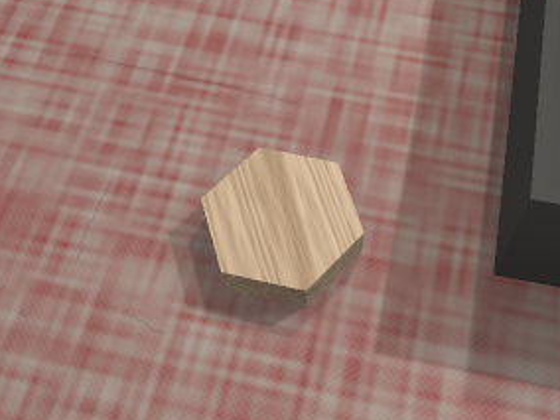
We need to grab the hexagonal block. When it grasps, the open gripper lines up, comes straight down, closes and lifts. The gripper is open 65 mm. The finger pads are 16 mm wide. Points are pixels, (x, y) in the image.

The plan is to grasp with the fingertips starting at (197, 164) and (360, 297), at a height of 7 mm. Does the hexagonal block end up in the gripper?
Yes.
